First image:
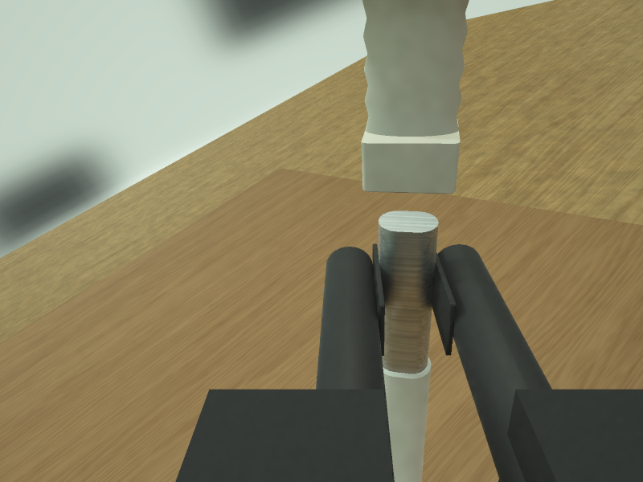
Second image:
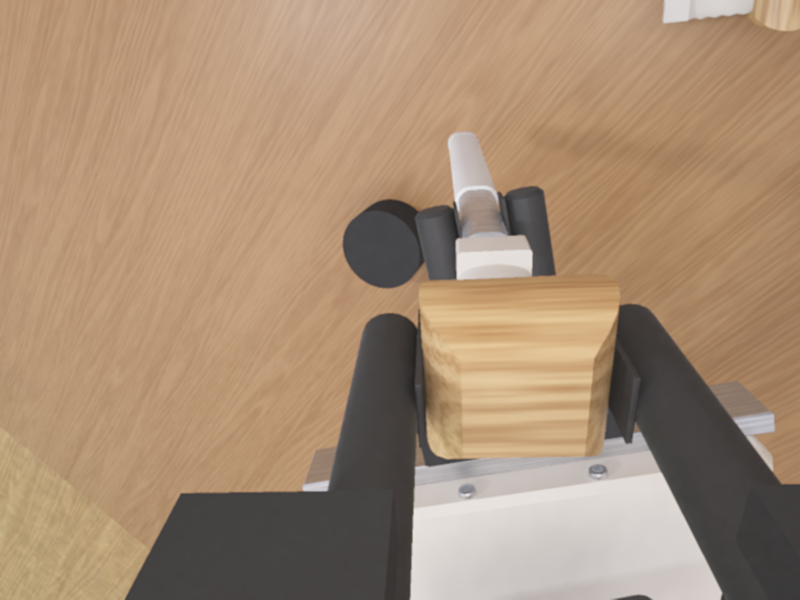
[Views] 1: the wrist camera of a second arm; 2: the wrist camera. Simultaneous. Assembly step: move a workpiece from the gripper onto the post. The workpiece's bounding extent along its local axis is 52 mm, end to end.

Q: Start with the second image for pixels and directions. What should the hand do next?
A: It's lined up and straight, so slide it straight on.
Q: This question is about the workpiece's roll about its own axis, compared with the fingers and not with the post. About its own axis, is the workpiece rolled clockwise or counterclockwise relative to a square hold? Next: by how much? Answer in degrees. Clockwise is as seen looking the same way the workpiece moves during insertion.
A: 0°
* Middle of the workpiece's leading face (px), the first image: (409, 178)
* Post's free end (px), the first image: (408, 221)
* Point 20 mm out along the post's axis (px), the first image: (411, 110)
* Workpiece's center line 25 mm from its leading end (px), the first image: (414, 14)
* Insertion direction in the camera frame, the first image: [0.07, 0.83, 0.55]
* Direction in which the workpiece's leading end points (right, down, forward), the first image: [0.07, 0.83, 0.55]
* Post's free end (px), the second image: (487, 247)
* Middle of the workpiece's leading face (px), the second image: (490, 261)
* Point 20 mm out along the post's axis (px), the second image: (496, 284)
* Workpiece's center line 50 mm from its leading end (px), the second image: (523, 403)
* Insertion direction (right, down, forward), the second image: [0.05, -0.44, 0.90]
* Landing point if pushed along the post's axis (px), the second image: (487, 247)
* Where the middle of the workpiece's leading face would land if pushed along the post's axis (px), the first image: (408, 221)
